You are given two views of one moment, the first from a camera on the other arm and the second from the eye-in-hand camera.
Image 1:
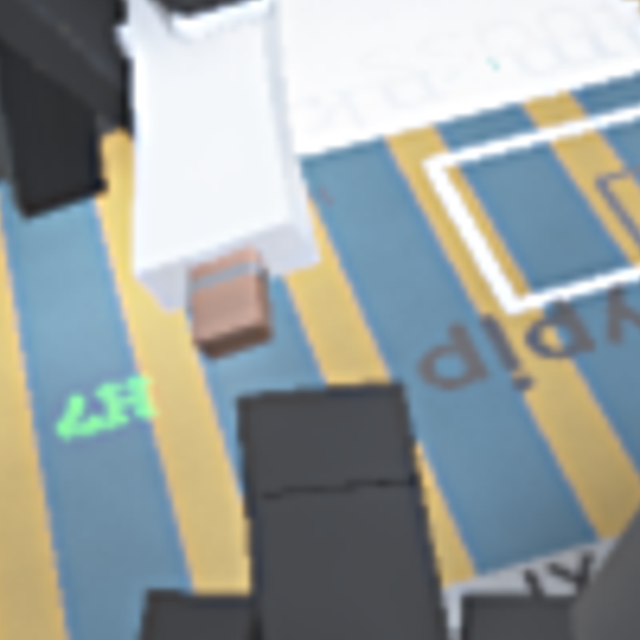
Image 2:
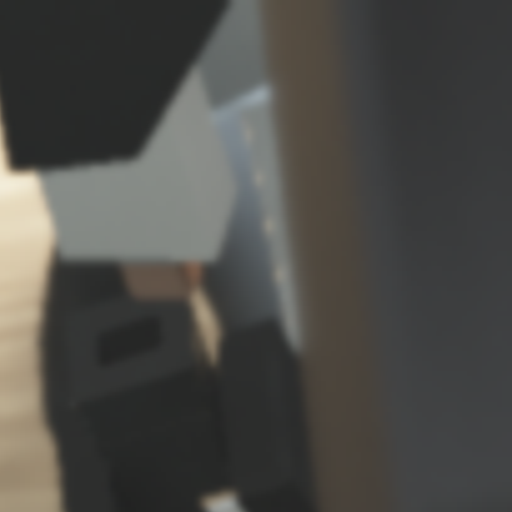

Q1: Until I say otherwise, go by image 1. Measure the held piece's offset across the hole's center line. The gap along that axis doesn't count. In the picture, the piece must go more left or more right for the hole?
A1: More right

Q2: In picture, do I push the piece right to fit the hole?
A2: Yes

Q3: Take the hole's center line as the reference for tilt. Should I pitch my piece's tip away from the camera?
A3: No.

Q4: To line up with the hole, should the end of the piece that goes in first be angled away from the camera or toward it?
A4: toward

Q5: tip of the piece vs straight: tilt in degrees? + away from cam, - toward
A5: +5°

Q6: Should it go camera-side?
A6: Yes.
